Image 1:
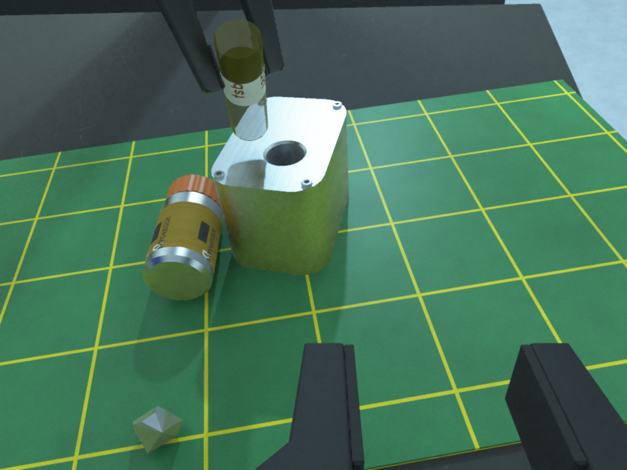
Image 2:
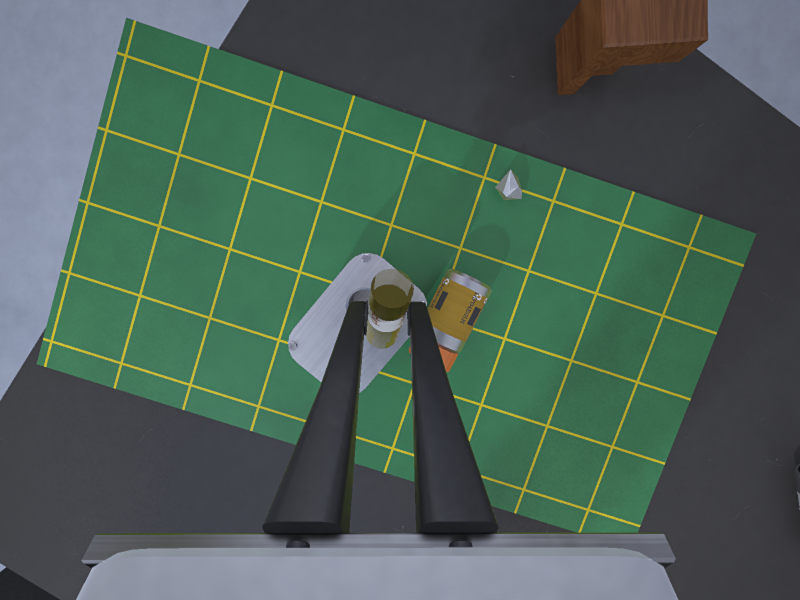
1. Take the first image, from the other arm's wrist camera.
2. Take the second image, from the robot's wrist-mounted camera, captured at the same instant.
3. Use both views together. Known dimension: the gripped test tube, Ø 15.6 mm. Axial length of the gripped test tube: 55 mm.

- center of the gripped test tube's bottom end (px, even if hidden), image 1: (250, 125)
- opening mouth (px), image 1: (284, 152)
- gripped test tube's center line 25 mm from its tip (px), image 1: (245, 91)
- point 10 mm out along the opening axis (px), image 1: (282, 132)
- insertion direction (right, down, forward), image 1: [0.07, 0.71, 0.70]
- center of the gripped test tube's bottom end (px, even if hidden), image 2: (381, 334)
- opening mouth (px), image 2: (364, 305)
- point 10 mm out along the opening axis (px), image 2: (362, 307)
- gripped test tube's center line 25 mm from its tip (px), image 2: (385, 316)
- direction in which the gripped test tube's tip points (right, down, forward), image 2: [-0.11, 0.38, 0.92]
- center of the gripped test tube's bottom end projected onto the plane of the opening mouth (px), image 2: (382, 330)
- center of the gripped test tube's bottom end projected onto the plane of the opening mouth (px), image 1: (253, 144)
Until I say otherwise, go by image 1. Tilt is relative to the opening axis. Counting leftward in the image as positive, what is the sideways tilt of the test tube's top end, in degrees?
-2°
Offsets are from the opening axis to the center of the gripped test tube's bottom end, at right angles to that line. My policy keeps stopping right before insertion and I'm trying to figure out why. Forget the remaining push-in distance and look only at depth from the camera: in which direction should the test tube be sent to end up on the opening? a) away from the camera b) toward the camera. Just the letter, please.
b
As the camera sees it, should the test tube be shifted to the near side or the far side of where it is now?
the near side
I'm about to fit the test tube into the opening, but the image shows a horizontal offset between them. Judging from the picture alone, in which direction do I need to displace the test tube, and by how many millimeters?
Right, 13 mm.
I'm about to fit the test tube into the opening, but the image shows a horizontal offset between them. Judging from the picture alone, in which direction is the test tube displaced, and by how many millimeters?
Left, 13 mm.
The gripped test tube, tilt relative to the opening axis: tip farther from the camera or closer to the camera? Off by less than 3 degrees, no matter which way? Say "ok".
farther
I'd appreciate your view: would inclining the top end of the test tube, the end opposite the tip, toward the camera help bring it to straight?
No
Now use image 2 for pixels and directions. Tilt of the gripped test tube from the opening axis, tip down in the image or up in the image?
down
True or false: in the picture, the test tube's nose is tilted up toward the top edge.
False
